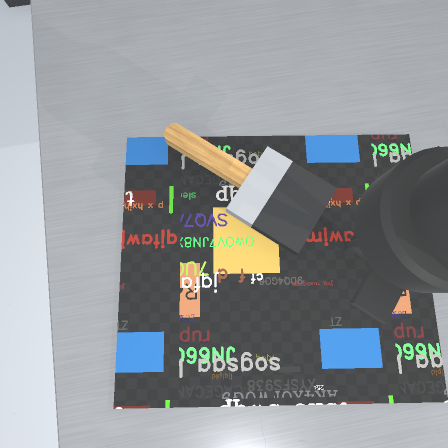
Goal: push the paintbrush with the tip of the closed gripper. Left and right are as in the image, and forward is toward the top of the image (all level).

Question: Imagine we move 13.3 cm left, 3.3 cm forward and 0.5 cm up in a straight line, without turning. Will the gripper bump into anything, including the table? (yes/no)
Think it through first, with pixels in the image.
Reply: Path of the gripper's tip: (361, 247) to (203, 207)
Height above the table: 0.9 cm to 1.4 cm
After 3.4 cm, a finger hits the paintbrush at (311, 231).
Answer: yes
